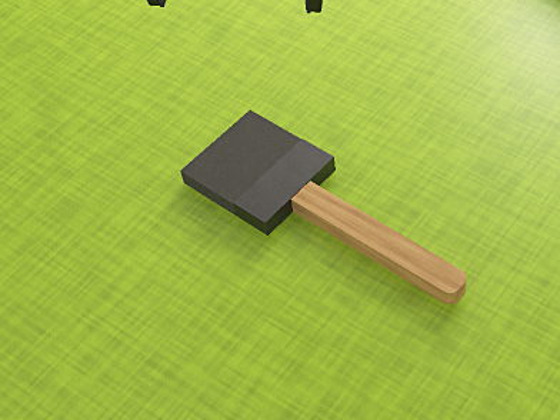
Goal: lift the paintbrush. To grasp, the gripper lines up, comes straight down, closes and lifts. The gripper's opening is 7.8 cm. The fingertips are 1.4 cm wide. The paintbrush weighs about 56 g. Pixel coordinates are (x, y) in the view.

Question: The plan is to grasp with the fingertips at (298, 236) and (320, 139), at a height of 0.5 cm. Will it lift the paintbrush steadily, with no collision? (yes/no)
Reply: yes
